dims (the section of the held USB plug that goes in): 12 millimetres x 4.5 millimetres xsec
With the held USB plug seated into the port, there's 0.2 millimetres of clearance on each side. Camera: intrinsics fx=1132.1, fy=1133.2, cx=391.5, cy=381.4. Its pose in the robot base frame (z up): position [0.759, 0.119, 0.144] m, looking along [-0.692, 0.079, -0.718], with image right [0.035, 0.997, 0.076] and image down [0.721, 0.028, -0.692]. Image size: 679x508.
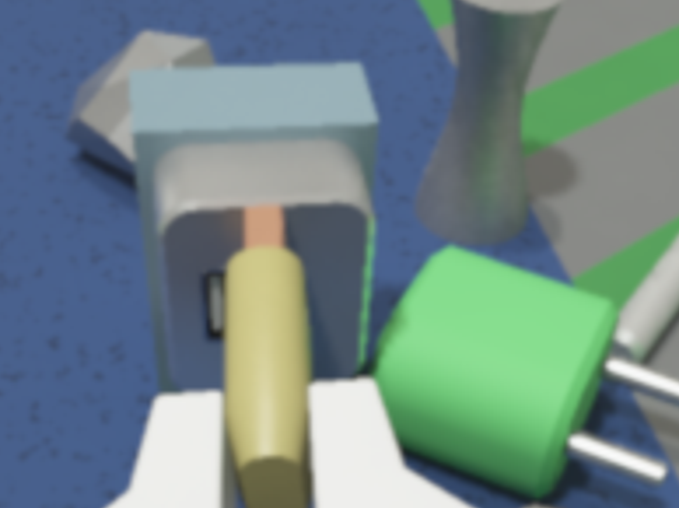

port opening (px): [223, 306]
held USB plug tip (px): [267, 240]
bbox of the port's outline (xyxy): [203, 271, 242, 340]
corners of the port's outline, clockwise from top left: [203, 273], [240, 271], [242, 337], [207, 340]
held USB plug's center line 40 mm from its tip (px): [273, 479]
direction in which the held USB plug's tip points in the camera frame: [-0.09, -0.72, 0.69]
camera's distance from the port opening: 15.8 cm
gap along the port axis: 0.4 mm
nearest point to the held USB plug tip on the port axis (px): [224, 308]
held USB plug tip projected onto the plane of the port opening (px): [267, 239]

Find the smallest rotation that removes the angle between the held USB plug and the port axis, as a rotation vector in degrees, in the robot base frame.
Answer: [0, 0, 5]

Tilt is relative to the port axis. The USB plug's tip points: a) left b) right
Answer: b

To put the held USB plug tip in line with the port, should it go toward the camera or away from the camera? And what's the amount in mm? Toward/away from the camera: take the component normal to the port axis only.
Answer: away, 10.8 mm

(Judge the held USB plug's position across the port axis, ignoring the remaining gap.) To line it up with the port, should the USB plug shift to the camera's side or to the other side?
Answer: the other side

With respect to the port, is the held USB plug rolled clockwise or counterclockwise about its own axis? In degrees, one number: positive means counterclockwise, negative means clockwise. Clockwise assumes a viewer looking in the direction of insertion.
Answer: 6

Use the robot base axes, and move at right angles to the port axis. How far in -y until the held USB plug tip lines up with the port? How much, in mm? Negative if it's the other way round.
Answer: 6.0

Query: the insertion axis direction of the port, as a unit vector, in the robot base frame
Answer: [-0.99, -0.15, 0.00]
